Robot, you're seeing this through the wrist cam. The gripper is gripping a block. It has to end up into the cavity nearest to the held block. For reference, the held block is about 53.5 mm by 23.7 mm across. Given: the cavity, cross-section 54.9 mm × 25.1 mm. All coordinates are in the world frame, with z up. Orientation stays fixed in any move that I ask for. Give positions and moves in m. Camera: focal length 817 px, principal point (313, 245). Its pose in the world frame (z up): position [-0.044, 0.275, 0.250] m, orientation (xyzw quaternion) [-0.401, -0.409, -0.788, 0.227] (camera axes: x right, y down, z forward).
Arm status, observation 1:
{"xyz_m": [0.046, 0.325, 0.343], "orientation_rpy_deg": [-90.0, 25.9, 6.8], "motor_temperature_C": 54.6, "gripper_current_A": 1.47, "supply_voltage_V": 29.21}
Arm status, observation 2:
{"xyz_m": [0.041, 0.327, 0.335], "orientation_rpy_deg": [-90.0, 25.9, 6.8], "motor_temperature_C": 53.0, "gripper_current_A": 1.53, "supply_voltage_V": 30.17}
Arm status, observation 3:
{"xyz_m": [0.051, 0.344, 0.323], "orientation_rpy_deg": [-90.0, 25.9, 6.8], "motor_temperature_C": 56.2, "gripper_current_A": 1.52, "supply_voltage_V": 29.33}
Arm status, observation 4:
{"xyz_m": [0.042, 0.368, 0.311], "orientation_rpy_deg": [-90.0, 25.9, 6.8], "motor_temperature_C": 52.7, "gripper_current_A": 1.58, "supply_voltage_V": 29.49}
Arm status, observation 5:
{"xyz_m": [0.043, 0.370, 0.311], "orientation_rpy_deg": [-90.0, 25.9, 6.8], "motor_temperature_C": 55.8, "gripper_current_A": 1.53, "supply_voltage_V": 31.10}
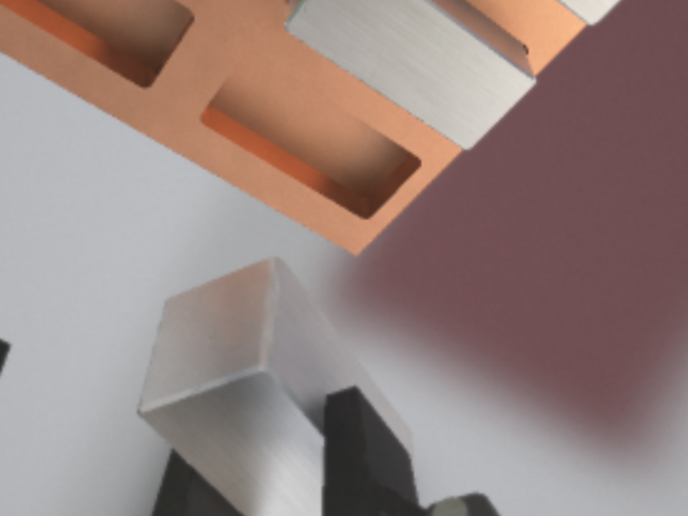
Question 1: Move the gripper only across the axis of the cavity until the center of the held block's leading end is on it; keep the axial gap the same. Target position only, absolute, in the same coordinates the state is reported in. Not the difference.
[0.043, 0.370, 0.310]
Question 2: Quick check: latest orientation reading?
[-90.0, 25.9, 6.8]
